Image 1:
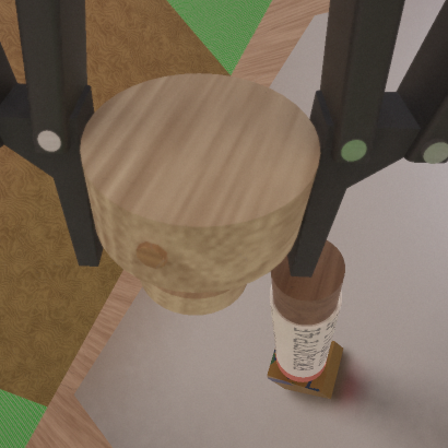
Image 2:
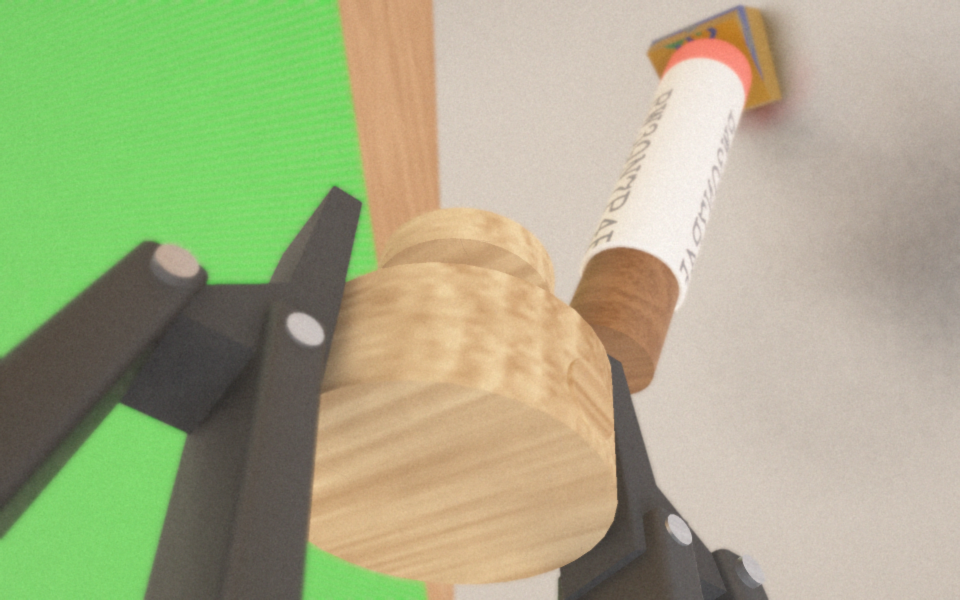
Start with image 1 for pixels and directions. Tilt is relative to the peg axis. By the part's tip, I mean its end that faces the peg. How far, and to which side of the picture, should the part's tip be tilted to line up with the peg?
13° to the right

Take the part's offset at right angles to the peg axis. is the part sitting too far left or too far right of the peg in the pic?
too far left

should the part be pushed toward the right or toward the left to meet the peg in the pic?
toward the right

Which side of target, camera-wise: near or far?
Far.

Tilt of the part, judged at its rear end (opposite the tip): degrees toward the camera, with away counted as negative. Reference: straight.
-11°

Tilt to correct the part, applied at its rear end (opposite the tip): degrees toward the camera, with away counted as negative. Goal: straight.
11°

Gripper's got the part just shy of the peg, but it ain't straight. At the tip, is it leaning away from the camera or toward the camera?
Toward
